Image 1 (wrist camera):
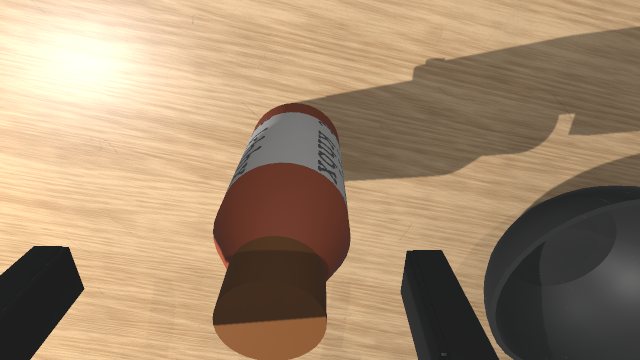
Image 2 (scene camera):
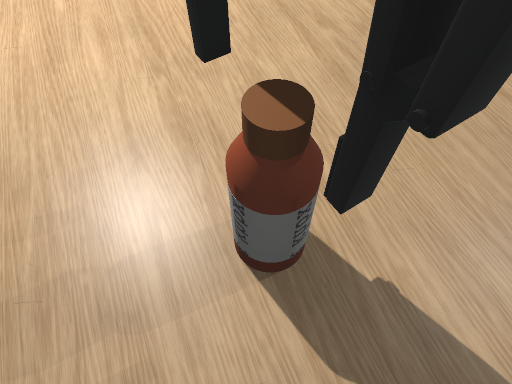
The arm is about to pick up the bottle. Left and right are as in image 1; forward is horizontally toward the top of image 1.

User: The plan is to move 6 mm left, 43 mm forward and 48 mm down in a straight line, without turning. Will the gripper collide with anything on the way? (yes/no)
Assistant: no
